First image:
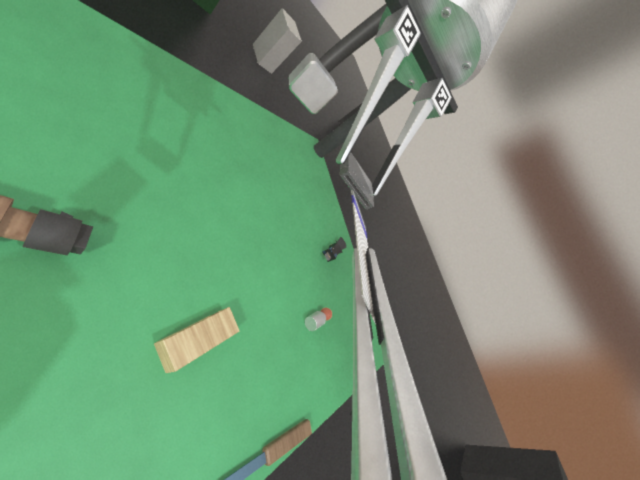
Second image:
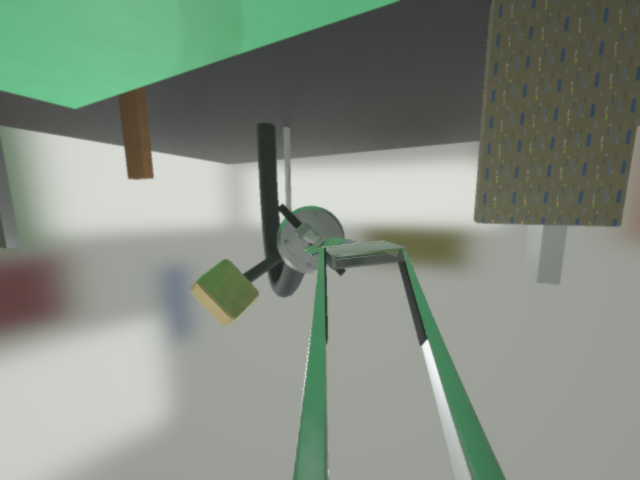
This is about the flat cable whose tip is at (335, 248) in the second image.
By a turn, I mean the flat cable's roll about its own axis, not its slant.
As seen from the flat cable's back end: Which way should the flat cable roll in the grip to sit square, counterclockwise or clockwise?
Clockwise
